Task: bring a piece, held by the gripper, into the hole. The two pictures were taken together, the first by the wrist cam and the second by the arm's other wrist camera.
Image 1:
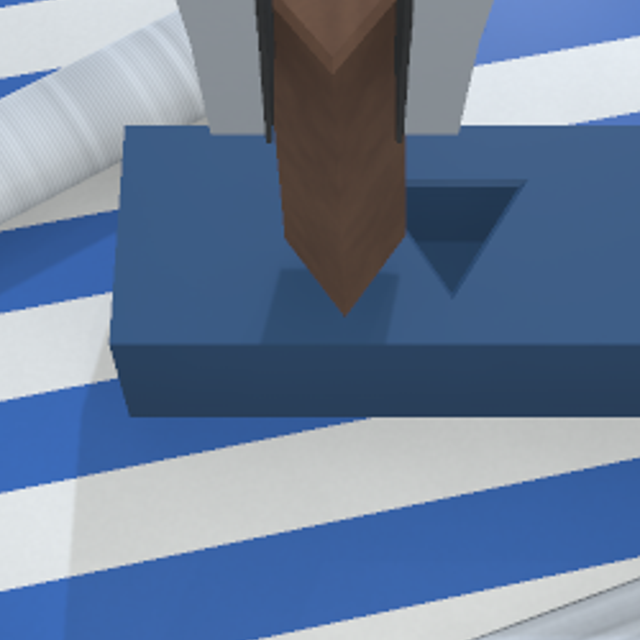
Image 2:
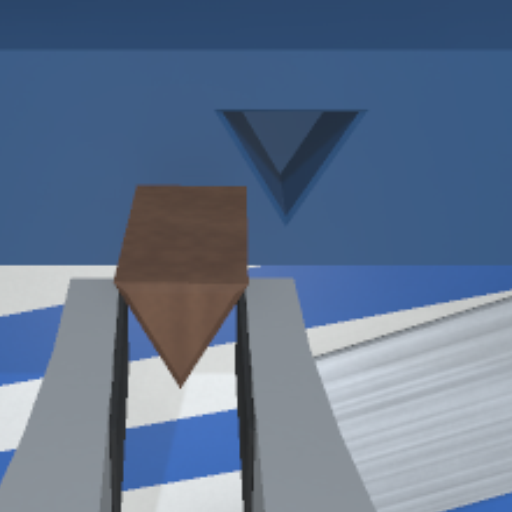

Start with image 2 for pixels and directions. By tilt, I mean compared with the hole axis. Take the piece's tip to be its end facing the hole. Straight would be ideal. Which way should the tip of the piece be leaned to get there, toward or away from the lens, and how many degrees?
Toward the lens, 10.4°
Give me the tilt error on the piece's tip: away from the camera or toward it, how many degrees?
Away from the camera, 10.4°
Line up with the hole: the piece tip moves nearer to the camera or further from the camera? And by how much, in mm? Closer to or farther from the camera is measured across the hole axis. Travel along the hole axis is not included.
Nearer, 6.4 mm
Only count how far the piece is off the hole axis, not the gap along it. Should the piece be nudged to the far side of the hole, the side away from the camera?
No
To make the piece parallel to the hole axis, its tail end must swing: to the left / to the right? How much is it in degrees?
Right, 1.3 degrees
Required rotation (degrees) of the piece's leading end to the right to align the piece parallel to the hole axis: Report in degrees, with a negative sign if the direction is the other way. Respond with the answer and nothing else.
-1.3
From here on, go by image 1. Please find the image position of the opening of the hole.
[449, 218]
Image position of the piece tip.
[345, 268]
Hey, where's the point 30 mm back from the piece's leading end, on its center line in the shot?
[333, 38]
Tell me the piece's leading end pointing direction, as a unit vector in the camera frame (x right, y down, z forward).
[0.04, 0.57, 0.82]
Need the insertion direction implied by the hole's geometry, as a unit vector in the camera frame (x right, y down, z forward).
[0.00, 0.41, 0.91]
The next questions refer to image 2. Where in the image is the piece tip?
[191, 214]
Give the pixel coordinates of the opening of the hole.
[289, 149]
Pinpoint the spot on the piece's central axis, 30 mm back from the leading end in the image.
[181, 310]
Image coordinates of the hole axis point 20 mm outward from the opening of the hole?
[302, 233]
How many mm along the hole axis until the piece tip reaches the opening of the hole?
1.9 mm
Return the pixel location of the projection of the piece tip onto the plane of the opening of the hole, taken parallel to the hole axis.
[191, 206]
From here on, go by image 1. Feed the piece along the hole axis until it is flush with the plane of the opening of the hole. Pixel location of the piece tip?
[345, 277]
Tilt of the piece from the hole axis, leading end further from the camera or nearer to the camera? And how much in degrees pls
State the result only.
Nearer, 10.0 degrees
